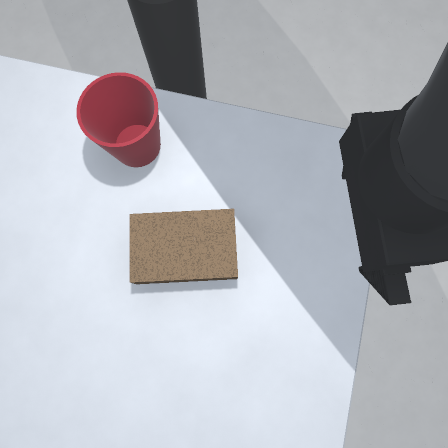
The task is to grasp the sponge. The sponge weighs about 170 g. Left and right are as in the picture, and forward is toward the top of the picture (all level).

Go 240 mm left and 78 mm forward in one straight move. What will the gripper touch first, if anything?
The cup
